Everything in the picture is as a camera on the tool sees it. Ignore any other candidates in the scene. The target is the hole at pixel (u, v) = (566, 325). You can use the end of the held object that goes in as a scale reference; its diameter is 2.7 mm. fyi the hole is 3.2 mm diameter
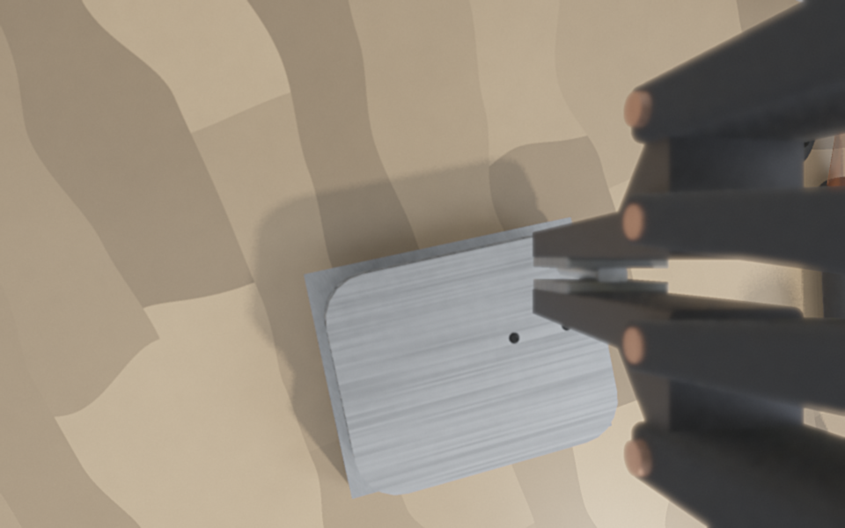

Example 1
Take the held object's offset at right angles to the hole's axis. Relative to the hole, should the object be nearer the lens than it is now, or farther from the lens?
Farther
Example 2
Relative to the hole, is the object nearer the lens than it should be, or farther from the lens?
Nearer
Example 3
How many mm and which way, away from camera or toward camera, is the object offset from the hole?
17.5 mm toward the camera.
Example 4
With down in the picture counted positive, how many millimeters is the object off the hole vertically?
-13.0 mm
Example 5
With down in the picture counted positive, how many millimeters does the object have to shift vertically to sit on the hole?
13.0 mm
